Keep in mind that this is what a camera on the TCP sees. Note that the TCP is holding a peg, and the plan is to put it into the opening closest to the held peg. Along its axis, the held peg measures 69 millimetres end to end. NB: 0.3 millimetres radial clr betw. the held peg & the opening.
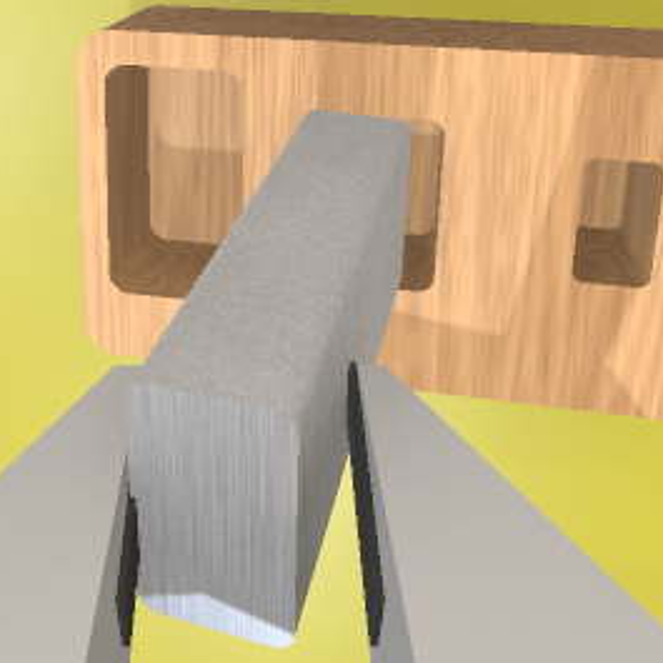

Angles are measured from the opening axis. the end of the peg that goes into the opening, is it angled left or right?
right

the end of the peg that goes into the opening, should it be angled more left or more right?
left

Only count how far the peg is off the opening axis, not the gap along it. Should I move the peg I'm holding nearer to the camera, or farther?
I should move it farther.

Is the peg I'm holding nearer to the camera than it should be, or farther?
It's nearer than it should be.

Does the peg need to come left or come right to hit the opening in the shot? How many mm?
Right, 5.6 mm

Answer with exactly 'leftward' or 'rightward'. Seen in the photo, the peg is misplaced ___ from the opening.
leftward

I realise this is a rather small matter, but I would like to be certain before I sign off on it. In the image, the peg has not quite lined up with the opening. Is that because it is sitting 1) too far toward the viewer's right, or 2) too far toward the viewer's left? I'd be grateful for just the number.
2

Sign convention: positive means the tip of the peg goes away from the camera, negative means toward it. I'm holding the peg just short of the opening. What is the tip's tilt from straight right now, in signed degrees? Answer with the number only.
-9
